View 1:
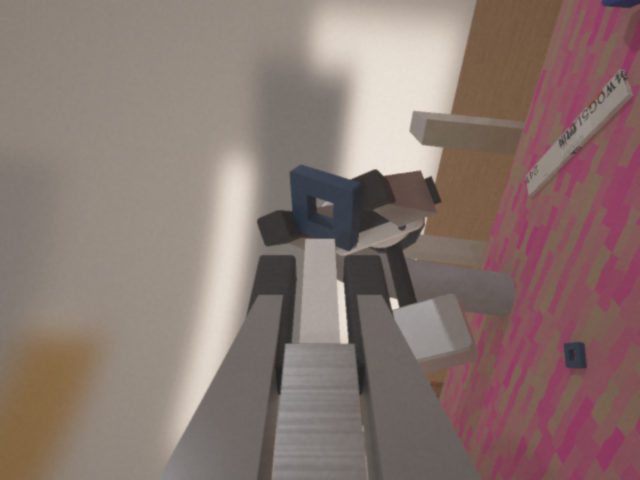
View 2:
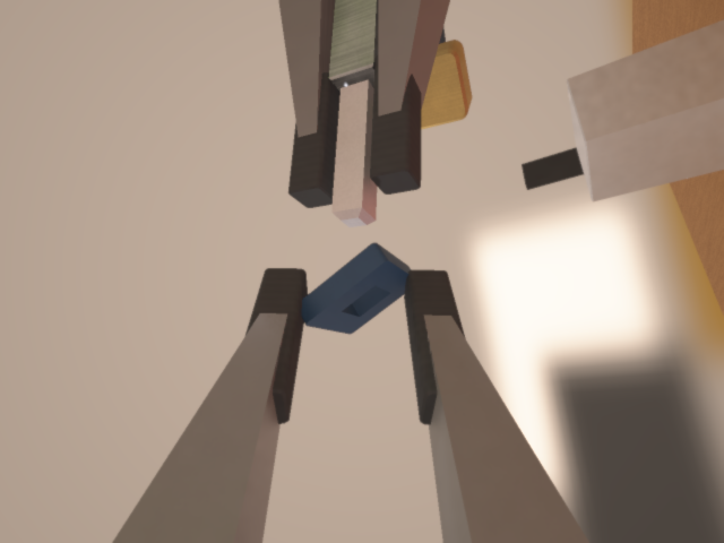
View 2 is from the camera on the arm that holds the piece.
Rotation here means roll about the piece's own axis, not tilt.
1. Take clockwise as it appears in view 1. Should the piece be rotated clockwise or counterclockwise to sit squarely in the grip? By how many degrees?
29.8 deg counterclockwise

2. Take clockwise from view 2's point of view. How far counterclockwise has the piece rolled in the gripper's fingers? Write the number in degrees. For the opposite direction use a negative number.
29.8

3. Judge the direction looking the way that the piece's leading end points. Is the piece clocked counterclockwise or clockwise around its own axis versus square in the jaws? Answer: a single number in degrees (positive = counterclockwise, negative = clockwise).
29.8

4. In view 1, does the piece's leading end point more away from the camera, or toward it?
toward
